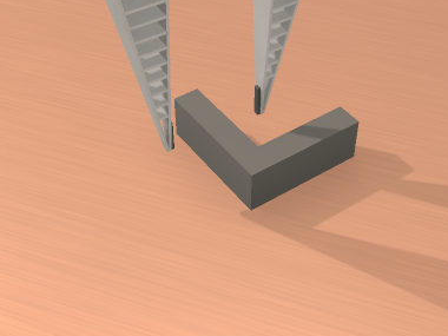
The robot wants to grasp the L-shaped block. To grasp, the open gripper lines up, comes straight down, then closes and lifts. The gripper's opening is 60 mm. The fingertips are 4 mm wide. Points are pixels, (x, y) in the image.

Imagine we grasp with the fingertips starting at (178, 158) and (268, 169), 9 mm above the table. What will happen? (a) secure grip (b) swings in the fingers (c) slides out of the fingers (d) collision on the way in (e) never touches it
d
